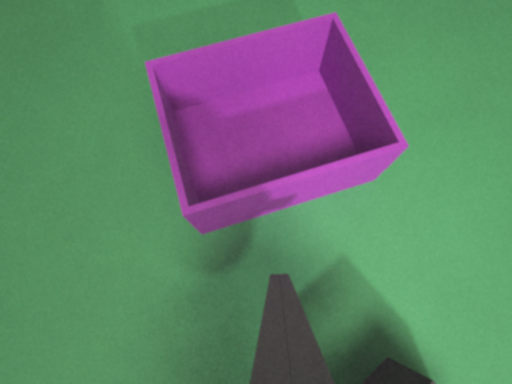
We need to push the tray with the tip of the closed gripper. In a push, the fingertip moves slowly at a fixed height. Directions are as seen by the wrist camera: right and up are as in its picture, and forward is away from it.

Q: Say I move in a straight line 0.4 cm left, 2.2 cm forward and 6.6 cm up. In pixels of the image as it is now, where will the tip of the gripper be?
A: (270, 156)

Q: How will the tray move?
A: It slides along with almost no turn.

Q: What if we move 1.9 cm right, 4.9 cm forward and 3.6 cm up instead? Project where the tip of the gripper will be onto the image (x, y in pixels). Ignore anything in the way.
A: (301, 204)

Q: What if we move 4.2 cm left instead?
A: (200, 276)

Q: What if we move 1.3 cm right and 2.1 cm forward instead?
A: (298, 266)

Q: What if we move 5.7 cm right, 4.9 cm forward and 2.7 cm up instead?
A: (356, 217)

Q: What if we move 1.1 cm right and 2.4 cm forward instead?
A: (294, 265)

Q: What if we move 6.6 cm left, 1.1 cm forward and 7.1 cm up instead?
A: (161, 145)

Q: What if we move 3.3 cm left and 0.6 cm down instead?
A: (216, 287)
